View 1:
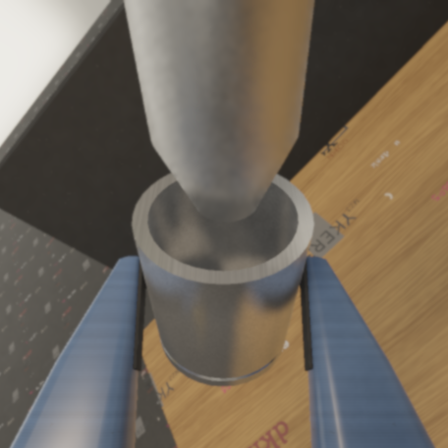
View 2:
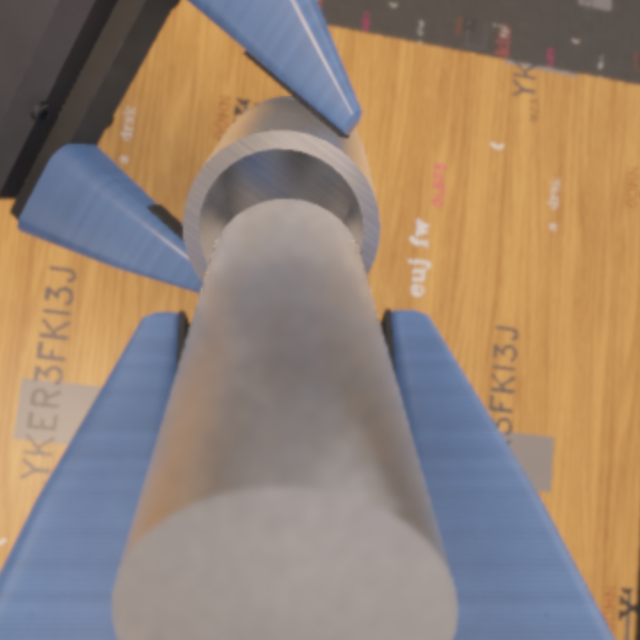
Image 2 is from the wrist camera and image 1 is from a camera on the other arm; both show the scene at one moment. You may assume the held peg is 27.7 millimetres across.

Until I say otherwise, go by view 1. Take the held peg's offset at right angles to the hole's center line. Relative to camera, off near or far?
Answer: Far
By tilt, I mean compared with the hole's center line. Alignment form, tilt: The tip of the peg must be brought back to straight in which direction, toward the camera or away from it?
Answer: The tip must be brought back 2° away from the camera.
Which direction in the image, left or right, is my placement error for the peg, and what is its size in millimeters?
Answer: Right, 0.9 mm
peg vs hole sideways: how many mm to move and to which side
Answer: 0.9 mm, left
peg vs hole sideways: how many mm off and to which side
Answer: 0.9 mm, right
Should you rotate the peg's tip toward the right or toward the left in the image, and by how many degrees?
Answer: Toward the left, 2°
